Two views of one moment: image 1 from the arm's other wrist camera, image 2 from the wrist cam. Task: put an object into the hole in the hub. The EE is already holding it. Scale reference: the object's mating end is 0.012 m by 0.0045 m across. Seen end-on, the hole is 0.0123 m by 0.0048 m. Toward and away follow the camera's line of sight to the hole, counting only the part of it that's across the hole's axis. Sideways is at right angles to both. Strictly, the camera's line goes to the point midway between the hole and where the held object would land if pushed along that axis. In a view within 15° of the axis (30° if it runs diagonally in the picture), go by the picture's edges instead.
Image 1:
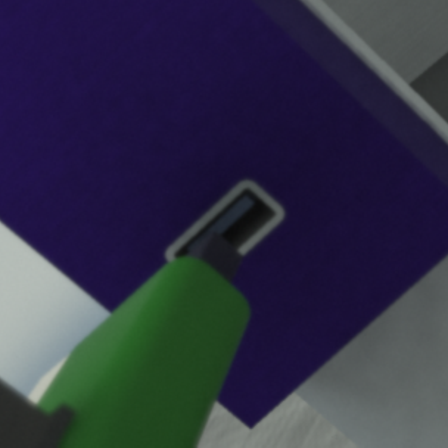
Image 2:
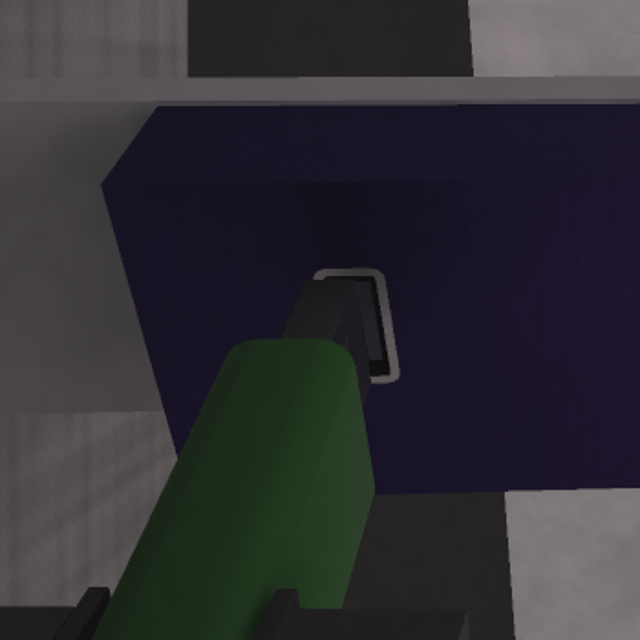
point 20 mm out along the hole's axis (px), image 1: (182, 325)
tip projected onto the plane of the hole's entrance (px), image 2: (351, 296)

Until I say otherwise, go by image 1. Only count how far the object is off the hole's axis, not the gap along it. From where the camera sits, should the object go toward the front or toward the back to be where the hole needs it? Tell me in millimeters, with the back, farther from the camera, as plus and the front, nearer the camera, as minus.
-3.5 mm
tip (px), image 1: (192, 276)
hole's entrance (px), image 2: (357, 327)

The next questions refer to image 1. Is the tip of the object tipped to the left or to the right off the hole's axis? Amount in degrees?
right, 1.1 deg
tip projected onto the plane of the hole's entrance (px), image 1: (202, 255)
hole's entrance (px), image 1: (224, 234)
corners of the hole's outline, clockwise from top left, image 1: (171, 255), (247, 185), (278, 213), (202, 281)
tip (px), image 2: (338, 331)
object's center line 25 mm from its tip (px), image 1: (118, 413)
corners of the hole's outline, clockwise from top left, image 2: (322, 276), (375, 275), (391, 375), (341, 376)
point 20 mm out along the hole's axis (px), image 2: (301, 485)
